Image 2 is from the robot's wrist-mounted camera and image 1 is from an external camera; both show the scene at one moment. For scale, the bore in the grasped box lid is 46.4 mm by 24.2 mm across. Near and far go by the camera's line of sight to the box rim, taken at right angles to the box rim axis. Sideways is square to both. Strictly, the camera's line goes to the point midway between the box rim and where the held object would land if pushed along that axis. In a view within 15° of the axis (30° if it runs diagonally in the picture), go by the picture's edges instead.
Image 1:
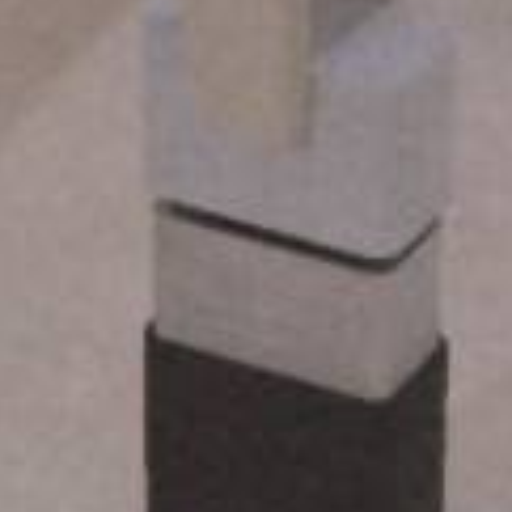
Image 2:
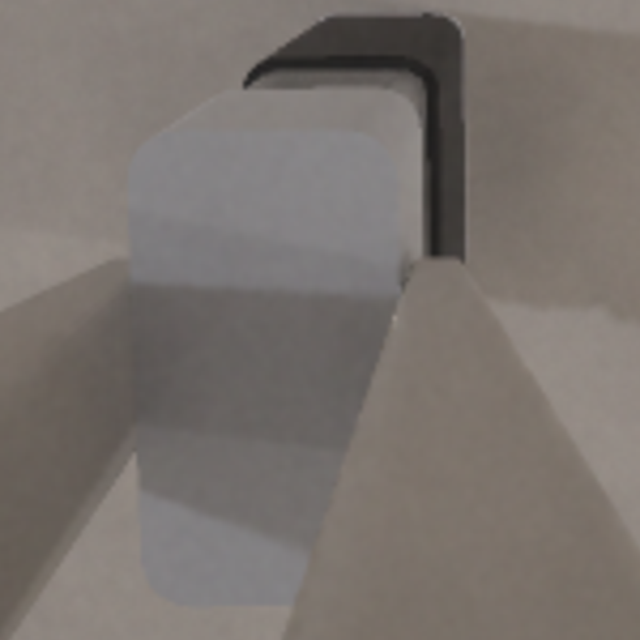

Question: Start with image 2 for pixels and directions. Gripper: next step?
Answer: It's lined up and straight, so slide it straight on.
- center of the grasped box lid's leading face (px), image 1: (297, 191)
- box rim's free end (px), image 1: (297, 213)
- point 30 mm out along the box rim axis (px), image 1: (298, 56)
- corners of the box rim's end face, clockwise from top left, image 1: (144, 210), (213, 151), (449, 216), (385, 279)
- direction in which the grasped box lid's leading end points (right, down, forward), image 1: [-0.02, 0.88, 0.47]
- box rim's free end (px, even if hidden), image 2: (318, 280)
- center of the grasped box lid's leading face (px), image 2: (312, 290)
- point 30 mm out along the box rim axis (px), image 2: (276, 357)
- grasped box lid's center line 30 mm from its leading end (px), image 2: (270, 368)
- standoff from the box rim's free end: 4.2 mm
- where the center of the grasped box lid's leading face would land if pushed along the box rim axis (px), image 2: (317, 281)
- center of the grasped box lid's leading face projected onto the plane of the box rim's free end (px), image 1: (297, 213)
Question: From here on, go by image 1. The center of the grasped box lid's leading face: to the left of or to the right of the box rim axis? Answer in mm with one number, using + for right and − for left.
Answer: 0.0
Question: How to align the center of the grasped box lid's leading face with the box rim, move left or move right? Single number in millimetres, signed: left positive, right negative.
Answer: 0.0
